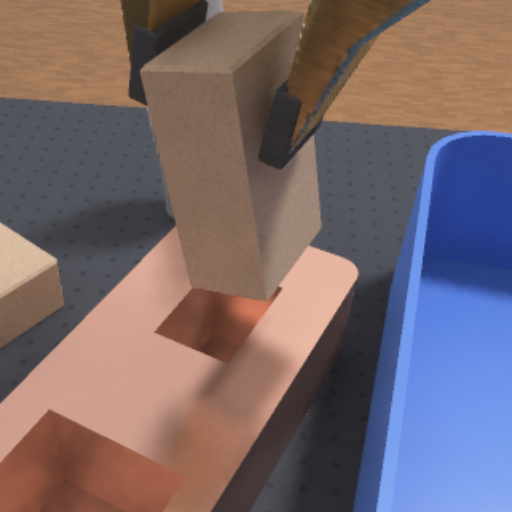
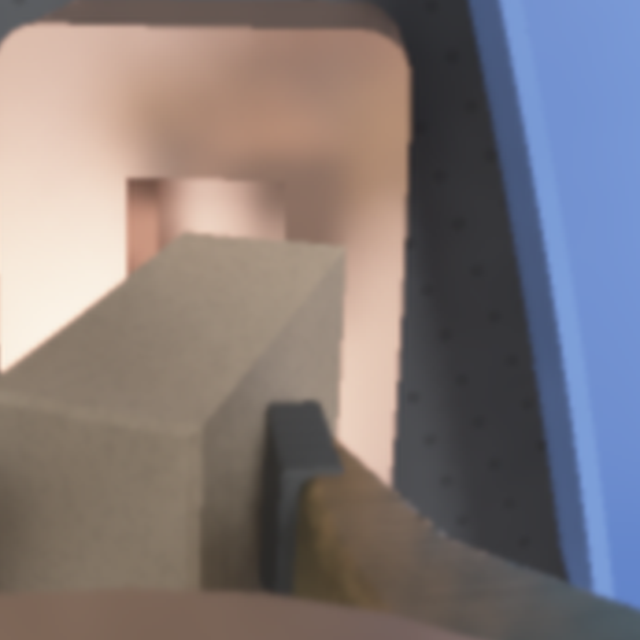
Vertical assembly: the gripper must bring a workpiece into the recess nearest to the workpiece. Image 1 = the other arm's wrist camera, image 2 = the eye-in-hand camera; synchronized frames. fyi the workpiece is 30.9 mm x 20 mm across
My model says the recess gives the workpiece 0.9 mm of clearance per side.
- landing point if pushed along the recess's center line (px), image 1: (252, 323)

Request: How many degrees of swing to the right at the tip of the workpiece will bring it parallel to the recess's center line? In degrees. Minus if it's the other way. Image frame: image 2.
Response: -12

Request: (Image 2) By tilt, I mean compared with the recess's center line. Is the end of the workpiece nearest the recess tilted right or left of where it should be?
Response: right
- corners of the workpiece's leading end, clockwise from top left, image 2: (193, 236), (341, 250), (331, 470), (191, 450)
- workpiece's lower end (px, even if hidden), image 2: (263, 356)
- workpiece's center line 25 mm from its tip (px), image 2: (193, 440)
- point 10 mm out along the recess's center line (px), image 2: (195, 317)
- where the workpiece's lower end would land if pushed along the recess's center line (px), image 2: (274, 297)

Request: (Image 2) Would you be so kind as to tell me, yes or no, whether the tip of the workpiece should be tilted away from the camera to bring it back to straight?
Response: Yes

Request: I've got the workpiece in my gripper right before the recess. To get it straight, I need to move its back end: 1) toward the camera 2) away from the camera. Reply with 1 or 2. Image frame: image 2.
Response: 1
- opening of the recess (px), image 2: (204, 292)

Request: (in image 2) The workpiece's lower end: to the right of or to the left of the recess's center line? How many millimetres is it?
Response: 9.6 mm right

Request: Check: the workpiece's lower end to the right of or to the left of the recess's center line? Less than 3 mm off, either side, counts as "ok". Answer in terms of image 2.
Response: right
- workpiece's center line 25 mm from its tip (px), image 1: (243, 164)

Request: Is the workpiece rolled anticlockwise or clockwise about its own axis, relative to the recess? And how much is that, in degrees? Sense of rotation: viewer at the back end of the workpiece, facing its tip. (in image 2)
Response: 0 degrees

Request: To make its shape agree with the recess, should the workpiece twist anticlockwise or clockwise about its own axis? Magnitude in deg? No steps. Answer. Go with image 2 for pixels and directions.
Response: 0 degrees
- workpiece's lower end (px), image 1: (258, 259)
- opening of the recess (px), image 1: (220, 309)
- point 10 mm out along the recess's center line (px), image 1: (222, 281)
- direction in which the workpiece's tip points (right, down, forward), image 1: [0.18, 0.76, 0.63]
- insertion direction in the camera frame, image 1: [-0.02, 0.70, 0.72]

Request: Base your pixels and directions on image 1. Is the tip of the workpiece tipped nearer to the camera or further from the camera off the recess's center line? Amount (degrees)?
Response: 5 degrees nearer

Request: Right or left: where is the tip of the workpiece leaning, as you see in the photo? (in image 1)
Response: right
